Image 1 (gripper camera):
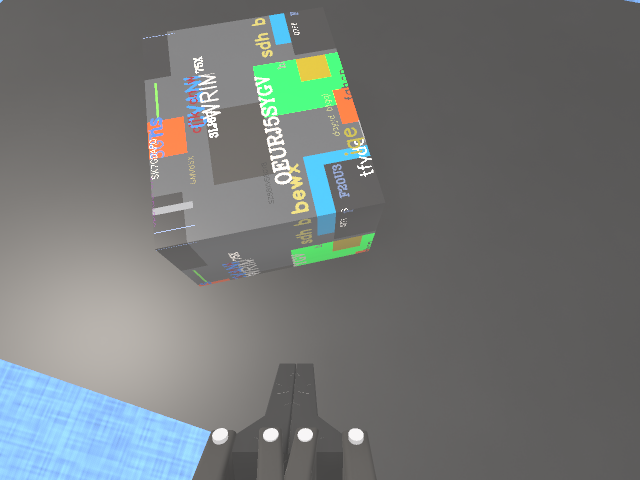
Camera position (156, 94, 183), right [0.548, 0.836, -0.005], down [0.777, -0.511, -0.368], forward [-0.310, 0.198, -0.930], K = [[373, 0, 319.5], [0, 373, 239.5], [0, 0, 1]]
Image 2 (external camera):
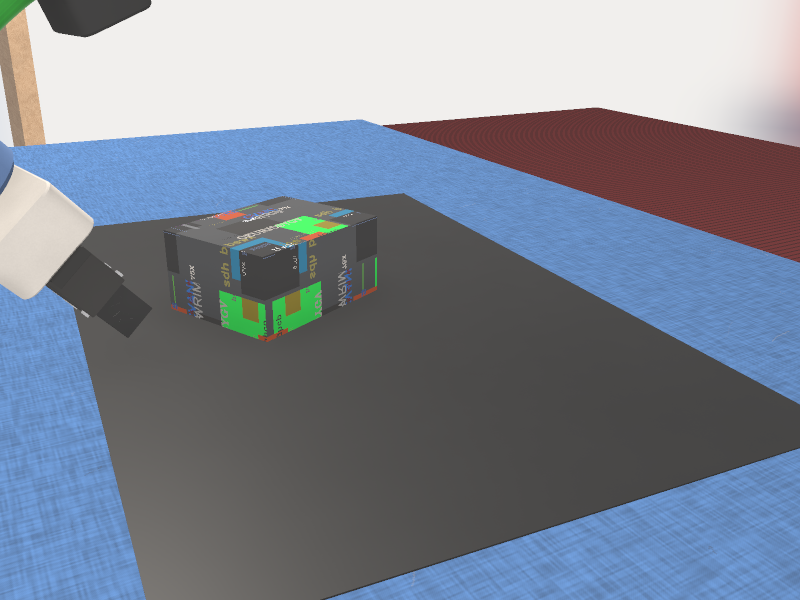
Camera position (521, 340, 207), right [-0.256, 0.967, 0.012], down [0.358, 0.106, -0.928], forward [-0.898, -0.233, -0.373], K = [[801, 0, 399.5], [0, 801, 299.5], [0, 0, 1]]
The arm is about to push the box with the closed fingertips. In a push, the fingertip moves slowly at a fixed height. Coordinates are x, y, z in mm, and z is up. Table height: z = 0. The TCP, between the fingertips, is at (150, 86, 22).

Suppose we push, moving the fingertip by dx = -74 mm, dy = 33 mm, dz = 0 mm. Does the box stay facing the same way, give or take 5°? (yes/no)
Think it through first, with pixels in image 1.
The push goes from (296, 385) to (273, 207).
In image 1, it goes mostly up.
The center of mass is at (260, 148). Projected to the push's height, it's at (262, 154).
The push's line passes through the center of mass.
Pushing up, through the center of mass, slides it with almost no turn.
Answer: yes

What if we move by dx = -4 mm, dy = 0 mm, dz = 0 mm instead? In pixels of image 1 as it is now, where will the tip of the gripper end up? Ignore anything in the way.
(292, 378)

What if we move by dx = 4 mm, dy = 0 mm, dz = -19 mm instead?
(304, 394)

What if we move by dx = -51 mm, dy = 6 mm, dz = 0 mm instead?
(249, 275)

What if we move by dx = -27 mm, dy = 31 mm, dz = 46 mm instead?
(325, 254)

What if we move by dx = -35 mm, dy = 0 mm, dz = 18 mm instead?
(245, 304)
